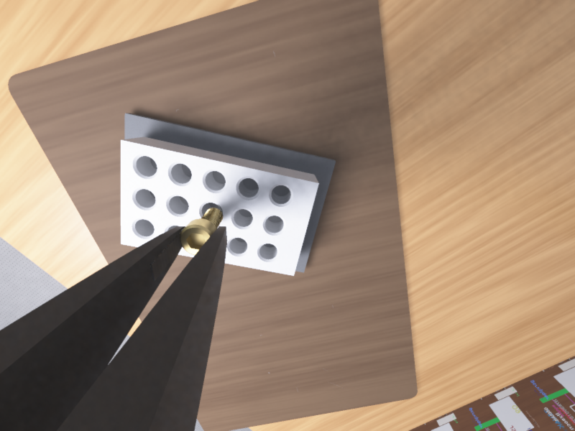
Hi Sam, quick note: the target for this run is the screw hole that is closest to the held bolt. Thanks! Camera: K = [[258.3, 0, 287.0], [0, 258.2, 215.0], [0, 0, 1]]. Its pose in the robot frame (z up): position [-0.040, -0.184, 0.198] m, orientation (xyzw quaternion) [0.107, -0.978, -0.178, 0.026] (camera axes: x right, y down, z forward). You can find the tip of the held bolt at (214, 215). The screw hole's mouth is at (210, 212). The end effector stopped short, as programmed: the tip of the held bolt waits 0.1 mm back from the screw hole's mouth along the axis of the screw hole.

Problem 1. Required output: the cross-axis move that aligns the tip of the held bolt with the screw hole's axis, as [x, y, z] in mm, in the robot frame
[2.7, -1.7, 0.0]

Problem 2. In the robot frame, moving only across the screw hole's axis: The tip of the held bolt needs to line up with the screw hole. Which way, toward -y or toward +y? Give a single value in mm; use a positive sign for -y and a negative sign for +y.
2

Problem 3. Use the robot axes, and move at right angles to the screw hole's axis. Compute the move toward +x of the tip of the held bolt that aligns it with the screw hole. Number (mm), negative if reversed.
3

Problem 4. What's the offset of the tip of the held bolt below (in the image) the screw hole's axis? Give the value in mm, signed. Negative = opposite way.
2
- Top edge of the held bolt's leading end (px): (213, 207)
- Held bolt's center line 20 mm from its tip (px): (206, 227)
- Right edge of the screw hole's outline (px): (220, 212)
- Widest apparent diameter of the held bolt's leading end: 18 px
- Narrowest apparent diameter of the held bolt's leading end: 15 px
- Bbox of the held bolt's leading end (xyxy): [206, 207, 223, 223]
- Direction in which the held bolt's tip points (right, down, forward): [-0.01, -0.35, 0.94]
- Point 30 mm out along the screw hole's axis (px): (196, 230)
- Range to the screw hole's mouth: 18.0 cm
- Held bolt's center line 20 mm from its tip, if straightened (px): (206, 227)
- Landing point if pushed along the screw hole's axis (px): (214, 215)
